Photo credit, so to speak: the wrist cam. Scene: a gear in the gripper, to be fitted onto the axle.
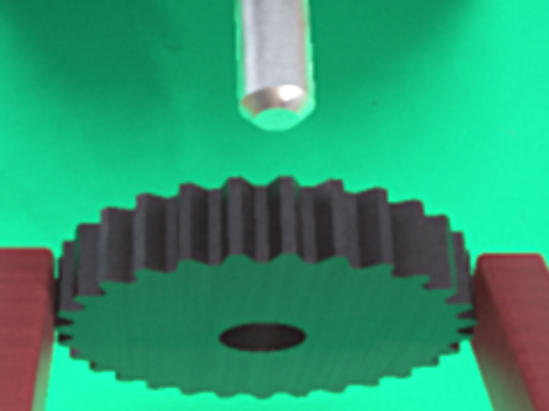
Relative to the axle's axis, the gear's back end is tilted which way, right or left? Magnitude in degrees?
0°
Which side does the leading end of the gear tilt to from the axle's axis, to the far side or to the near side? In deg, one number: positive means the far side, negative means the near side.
1
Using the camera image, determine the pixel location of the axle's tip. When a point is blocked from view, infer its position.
x=276, y=119
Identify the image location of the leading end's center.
x=260, y=269
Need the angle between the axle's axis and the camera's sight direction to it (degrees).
61
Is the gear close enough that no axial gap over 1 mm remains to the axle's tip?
No
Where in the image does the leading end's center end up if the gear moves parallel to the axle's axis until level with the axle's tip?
x=255, y=118
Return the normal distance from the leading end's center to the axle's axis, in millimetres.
2.8
